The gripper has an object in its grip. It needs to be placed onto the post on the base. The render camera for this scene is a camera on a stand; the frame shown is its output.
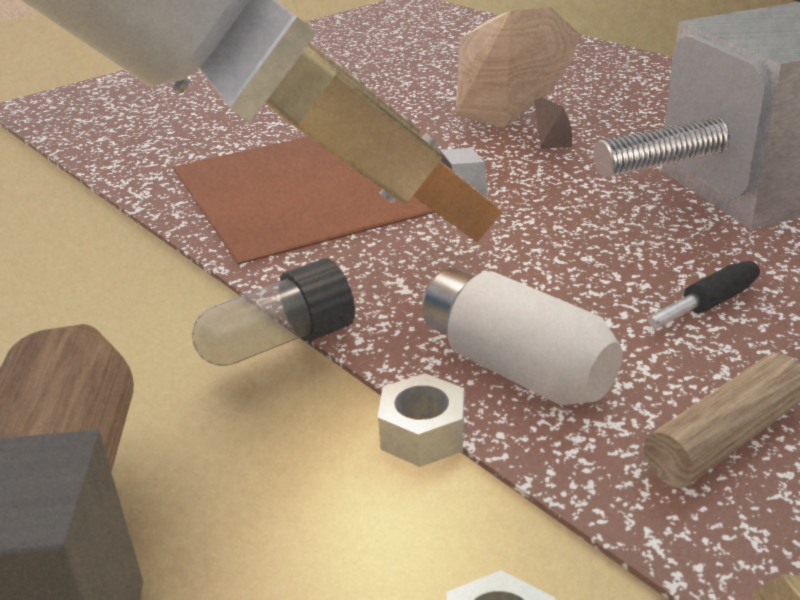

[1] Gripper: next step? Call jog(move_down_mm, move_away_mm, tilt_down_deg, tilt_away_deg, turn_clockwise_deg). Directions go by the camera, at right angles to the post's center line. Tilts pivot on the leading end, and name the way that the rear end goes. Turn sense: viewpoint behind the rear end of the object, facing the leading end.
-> jog(-0.1, 0.0, 7, -2, 0)
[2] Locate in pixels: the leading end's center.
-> [475, 184]
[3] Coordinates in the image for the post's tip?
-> [602, 158]
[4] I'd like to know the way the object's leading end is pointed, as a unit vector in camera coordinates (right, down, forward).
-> [0.96, -0.10, 0.25]
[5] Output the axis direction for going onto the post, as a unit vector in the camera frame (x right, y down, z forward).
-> [0.94, -0.22, 0.27]
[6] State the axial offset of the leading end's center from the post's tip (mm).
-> 42.9 mm
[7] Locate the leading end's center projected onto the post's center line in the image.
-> [475, 184]
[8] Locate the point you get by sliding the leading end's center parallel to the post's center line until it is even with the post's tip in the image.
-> [602, 159]
